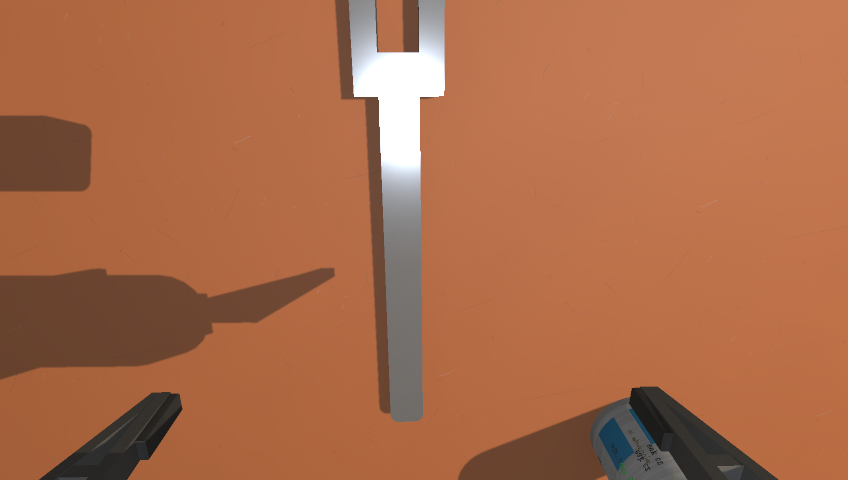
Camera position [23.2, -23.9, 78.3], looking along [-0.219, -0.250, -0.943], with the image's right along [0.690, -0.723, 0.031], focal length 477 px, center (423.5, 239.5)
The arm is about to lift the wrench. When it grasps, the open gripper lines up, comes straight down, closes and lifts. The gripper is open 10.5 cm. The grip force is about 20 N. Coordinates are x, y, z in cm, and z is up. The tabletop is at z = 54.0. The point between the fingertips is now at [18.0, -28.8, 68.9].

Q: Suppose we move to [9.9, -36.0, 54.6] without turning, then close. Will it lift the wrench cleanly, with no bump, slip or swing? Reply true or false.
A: false
